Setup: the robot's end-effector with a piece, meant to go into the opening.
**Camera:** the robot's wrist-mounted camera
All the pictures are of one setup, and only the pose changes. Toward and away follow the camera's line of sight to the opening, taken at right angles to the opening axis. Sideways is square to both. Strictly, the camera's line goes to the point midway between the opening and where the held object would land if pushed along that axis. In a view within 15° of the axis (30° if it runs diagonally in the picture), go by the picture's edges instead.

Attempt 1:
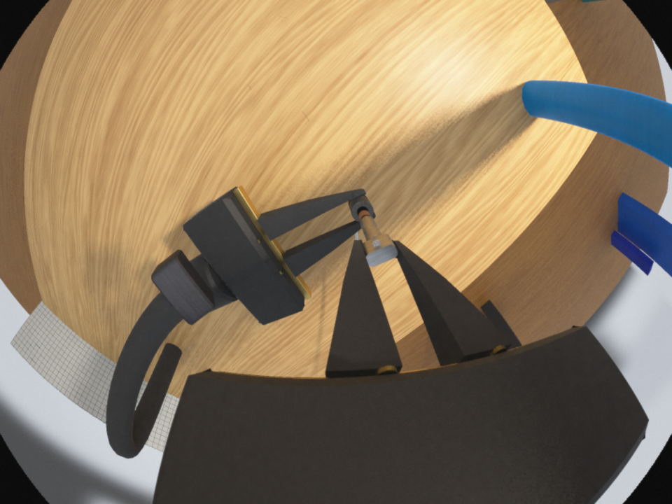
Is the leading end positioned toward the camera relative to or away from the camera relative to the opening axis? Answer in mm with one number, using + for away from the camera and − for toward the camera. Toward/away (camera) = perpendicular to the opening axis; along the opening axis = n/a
0
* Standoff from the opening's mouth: 7 mm

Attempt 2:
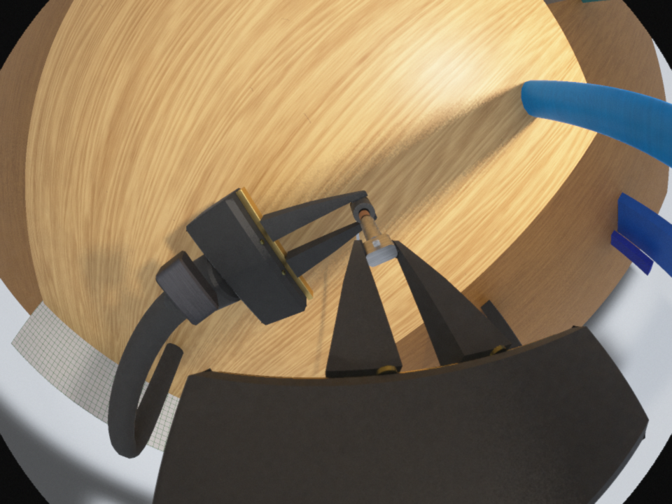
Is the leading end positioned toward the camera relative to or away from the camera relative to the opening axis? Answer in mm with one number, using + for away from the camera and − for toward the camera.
-2
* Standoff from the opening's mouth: 8 mm

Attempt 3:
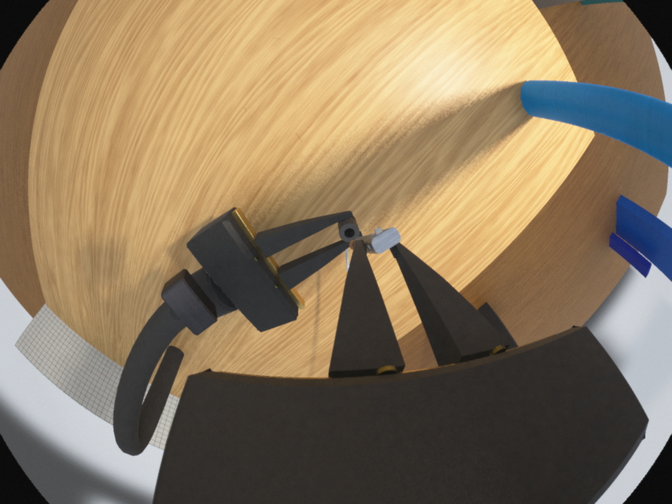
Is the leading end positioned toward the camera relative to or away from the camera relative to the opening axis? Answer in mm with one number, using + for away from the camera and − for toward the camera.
0
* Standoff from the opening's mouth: 22 mm

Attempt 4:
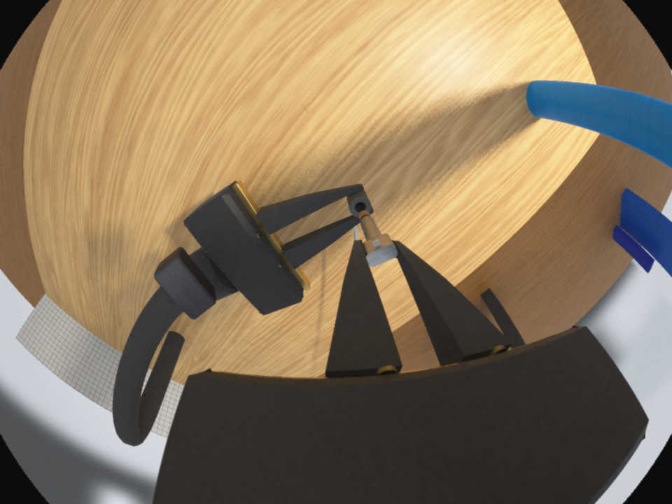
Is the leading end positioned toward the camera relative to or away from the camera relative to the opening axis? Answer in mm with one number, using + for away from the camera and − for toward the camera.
+2
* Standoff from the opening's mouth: 10 mm

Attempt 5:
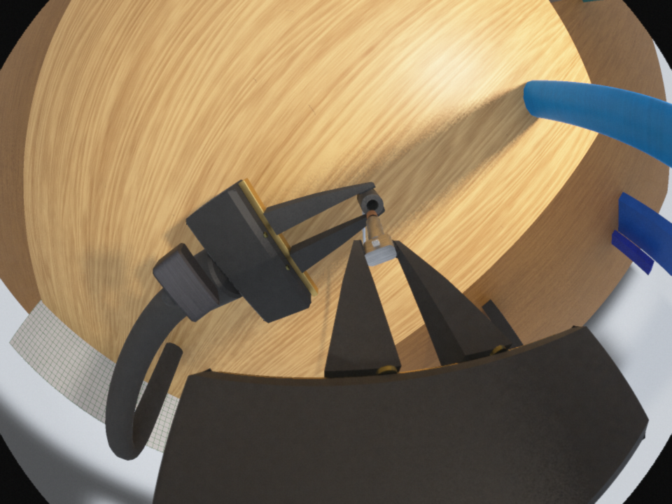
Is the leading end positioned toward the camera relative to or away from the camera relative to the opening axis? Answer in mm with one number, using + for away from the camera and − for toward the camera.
+5
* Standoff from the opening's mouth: 4 mm

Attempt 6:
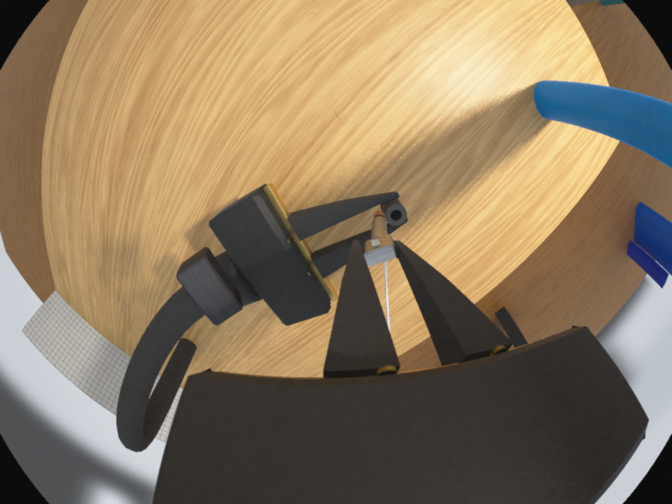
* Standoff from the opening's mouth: 1 mm

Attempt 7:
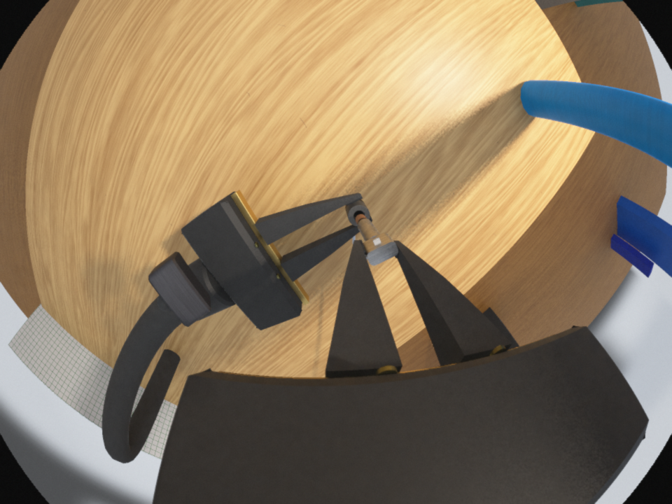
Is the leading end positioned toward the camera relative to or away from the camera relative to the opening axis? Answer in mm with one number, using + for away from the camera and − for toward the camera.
0
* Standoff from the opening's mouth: 7 mm

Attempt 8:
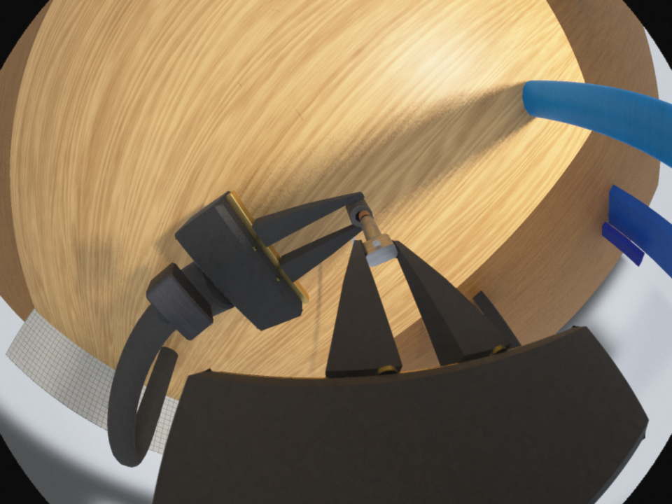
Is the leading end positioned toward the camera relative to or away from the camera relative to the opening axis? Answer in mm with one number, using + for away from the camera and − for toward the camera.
0
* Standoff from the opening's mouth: 0 mm
